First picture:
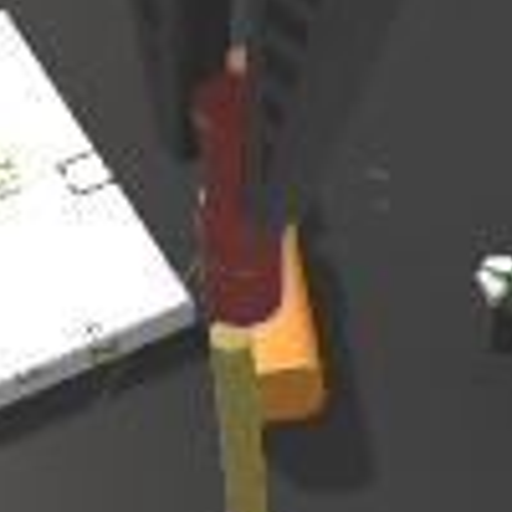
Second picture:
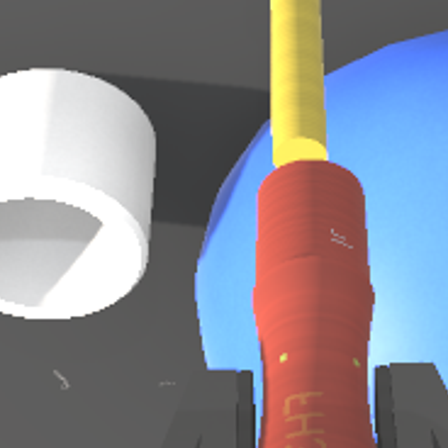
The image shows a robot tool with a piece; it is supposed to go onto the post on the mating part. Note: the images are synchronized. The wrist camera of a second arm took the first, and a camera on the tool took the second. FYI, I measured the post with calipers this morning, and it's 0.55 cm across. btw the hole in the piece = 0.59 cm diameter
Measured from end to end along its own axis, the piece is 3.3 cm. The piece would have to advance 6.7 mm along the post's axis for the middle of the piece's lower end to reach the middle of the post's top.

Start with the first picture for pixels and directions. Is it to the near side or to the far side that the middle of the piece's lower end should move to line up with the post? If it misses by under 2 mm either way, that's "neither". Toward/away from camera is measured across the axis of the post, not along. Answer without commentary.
neither
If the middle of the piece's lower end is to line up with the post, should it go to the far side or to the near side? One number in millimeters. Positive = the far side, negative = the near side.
-0.2
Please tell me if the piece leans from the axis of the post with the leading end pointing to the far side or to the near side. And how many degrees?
near side, 2°
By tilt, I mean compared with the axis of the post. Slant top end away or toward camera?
toward
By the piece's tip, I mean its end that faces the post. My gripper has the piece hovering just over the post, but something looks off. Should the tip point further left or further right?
Further right.
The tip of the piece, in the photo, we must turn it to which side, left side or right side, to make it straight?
right
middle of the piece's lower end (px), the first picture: (242, 298)
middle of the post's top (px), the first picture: (231, 333)
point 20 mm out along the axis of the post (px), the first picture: (222, 230)
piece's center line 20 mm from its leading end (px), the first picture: (240, 184)
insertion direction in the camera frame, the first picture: [0.03, 0.64, 0.77]
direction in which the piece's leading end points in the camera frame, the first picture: [-0.01, 0.67, 0.74]
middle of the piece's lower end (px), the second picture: (310, 196)
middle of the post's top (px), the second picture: (300, 157)
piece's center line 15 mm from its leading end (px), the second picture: (313, 318)
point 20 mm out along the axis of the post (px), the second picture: (305, 321)
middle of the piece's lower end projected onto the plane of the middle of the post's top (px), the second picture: (308, 146)
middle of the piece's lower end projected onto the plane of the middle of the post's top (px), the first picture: (245, 330)
